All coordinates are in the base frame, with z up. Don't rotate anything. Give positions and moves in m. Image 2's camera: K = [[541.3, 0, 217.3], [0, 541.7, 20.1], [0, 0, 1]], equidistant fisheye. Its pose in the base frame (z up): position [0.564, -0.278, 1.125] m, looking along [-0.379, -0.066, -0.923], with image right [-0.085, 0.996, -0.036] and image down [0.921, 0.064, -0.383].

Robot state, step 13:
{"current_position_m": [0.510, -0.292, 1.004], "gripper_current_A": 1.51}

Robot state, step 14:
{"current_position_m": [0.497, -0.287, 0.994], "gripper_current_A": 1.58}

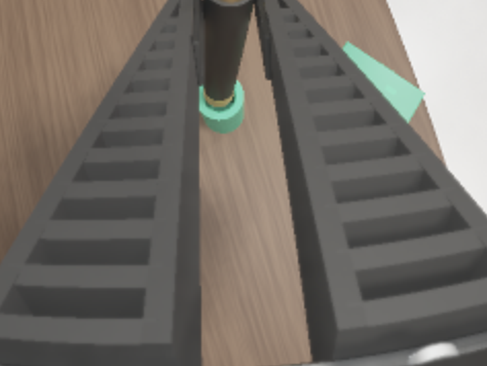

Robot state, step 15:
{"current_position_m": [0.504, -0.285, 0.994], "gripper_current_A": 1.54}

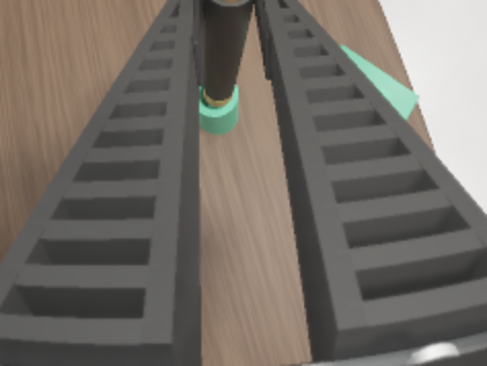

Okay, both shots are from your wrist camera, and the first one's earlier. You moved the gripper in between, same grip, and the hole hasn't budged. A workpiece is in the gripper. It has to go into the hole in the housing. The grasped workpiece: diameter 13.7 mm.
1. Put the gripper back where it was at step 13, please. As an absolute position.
[0.510, -0.292, 1.004]
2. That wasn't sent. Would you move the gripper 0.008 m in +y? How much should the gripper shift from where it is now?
[0.000, 0.008, 0.000]
